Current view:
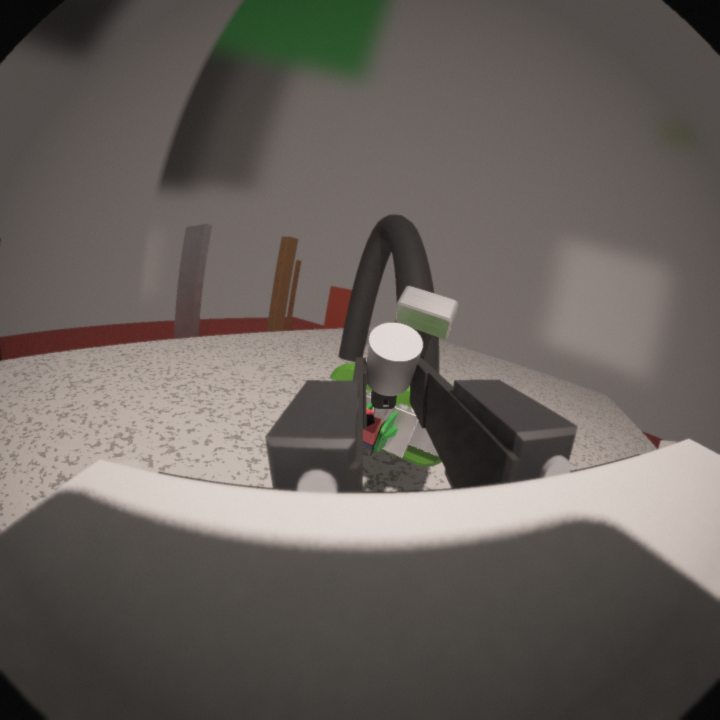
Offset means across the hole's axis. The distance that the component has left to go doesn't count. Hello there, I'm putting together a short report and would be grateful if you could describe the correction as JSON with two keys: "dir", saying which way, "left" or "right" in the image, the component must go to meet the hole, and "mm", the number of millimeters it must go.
{"dir": "left", "mm": 6.4}
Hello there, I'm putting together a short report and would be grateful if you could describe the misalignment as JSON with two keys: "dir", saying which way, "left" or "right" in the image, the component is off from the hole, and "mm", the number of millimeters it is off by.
{"dir": "right", "mm": 6.4}
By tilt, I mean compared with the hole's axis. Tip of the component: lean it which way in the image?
Right
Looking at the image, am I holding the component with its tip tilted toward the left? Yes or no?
Yes
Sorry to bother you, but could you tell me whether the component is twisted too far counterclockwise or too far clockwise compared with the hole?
Counterclockwise
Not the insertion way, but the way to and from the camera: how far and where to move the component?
2.0 mm farther from the camera
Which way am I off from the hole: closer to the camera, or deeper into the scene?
Closer to the camera.
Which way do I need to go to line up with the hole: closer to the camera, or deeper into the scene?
Deeper into the scene.
